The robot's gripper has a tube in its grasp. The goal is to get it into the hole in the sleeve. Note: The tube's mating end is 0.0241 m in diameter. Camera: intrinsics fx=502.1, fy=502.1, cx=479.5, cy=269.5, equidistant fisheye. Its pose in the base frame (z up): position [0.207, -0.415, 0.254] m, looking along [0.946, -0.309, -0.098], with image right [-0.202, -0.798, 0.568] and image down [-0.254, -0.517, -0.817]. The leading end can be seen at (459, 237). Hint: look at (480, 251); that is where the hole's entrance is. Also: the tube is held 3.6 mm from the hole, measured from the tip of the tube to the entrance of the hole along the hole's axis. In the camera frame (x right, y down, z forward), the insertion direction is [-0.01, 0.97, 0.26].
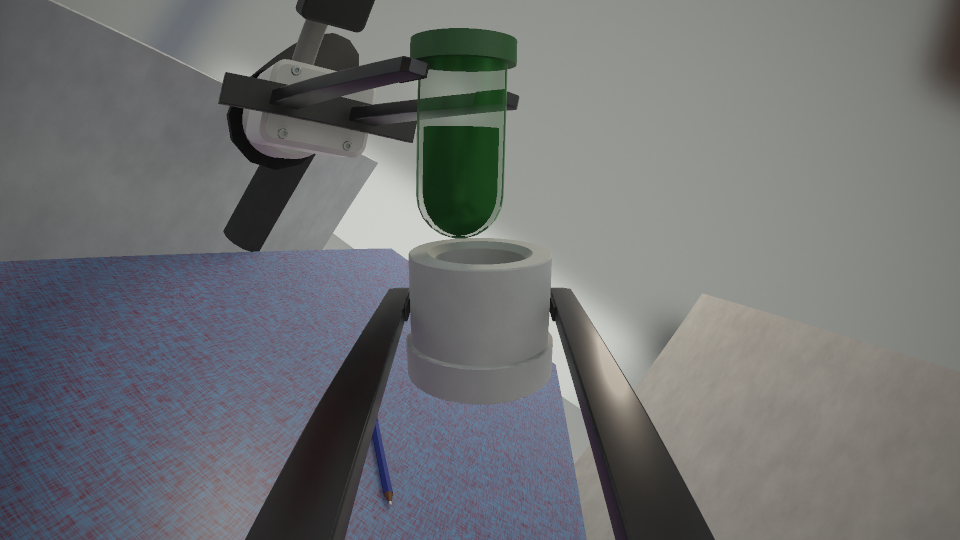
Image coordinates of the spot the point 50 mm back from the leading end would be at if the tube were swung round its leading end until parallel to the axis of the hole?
(459, 56)
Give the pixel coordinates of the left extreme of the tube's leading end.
(450, 236)
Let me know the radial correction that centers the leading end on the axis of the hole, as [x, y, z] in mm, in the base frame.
[-3.5, -4.4, 3.1]
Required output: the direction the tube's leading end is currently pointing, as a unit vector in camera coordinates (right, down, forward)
[-0.03, 0.97, 0.24]
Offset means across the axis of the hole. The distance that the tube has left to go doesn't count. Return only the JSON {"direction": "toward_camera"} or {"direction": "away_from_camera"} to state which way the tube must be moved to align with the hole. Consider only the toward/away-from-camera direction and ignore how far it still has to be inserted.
{"direction": "toward_camera"}
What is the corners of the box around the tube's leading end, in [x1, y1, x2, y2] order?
[450, 235, 467, 238]
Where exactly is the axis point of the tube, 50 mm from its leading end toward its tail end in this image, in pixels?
(463, 57)
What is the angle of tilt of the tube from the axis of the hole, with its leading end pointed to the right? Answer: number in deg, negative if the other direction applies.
-1
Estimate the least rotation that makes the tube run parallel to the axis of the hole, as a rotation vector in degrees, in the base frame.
[-1, -1, 0]
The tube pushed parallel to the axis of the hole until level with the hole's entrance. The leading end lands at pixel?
(459, 249)
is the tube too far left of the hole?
yes
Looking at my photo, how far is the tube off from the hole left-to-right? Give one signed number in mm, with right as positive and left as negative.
-5.9 mm
